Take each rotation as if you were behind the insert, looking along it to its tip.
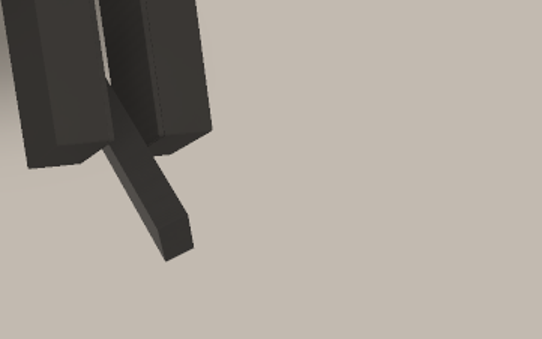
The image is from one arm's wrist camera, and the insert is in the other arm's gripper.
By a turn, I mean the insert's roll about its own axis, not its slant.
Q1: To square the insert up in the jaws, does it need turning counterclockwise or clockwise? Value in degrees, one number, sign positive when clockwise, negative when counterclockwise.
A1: -29

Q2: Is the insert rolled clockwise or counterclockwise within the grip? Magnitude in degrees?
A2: Clockwise, 29°
